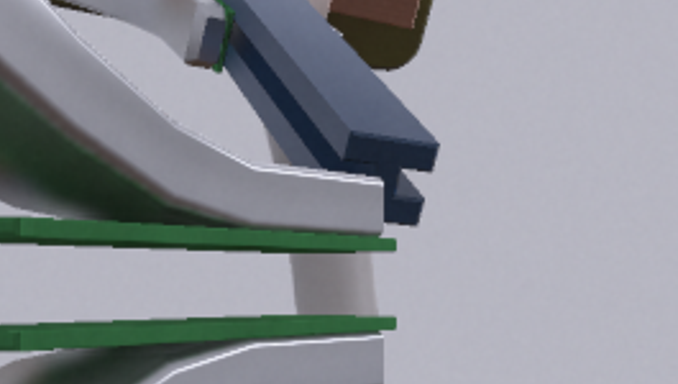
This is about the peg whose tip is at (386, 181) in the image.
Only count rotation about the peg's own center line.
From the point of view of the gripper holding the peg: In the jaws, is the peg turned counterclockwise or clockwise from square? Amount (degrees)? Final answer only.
clockwise, 1.5°
